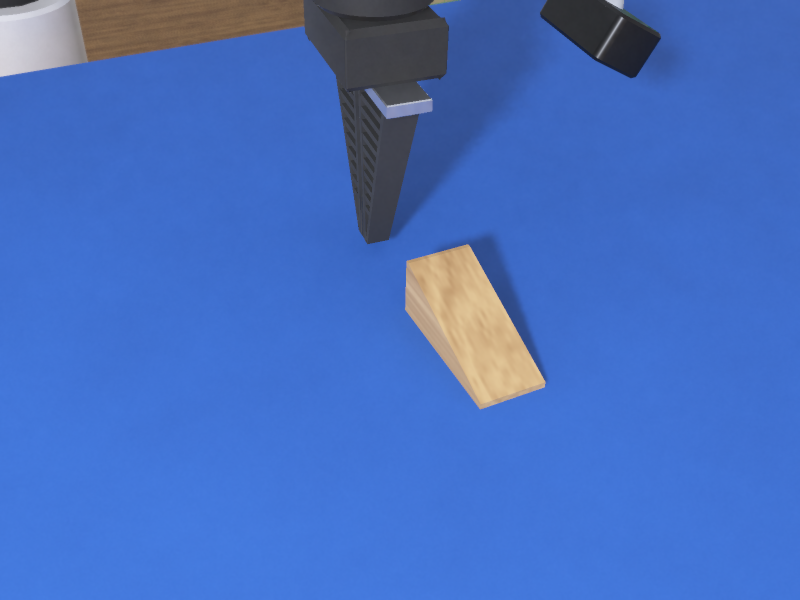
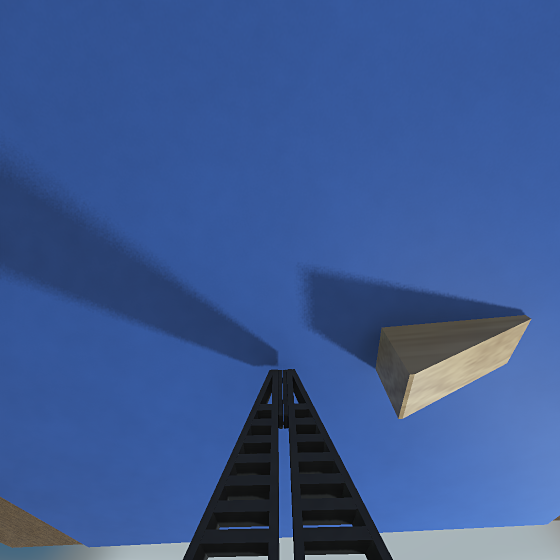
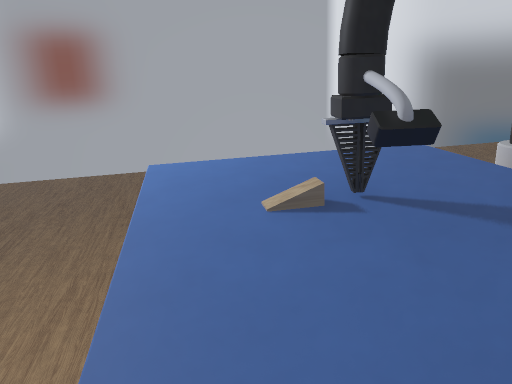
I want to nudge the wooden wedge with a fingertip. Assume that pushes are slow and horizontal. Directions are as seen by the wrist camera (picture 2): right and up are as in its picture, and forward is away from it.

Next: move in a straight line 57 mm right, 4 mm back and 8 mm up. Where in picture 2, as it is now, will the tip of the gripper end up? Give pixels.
(390, 364)

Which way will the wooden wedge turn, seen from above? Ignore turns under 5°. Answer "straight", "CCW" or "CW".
straight

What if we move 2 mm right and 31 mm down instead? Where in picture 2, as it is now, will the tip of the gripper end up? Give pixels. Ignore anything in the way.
(285, 432)
